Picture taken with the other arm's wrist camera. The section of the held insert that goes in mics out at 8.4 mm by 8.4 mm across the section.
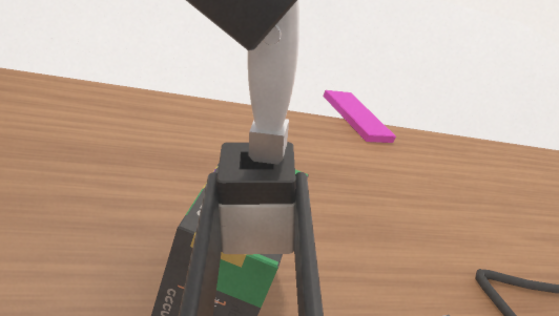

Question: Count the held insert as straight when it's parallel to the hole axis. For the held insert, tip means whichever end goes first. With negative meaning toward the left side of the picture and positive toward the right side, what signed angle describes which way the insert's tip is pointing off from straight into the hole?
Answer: -3°

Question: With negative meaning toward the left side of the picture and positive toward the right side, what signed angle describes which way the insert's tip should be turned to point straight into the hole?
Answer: +3°

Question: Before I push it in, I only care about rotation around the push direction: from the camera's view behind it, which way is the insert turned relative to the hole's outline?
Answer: Clockwise

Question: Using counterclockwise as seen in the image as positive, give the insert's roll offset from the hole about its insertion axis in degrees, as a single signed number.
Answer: -9

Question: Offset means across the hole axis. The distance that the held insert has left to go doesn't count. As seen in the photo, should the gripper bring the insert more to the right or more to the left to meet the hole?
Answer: It should bring it more to the left.

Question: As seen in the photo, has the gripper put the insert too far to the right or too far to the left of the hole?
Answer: It has put it too far to the right.
